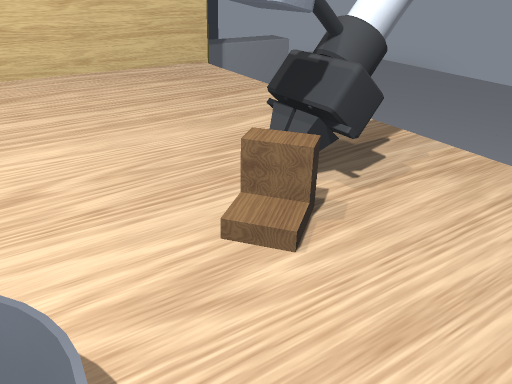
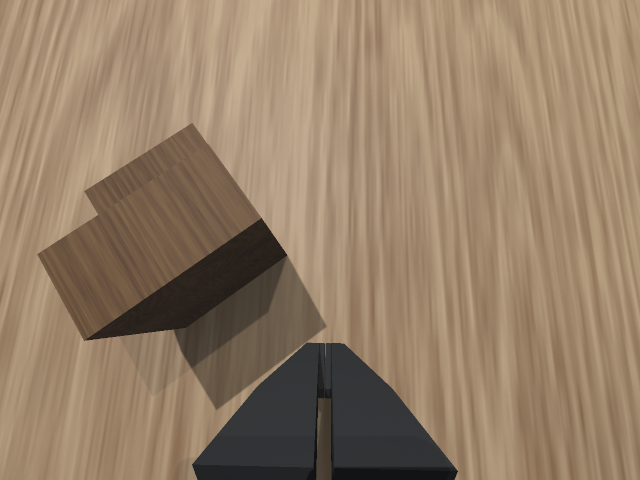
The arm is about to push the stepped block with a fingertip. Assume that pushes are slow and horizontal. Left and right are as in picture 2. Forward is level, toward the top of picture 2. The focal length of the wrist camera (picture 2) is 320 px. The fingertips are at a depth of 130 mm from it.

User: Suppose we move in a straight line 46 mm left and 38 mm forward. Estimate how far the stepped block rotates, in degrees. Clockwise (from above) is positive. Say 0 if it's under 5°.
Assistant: 0

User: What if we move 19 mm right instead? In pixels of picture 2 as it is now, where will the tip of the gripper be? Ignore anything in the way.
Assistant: (372, 347)
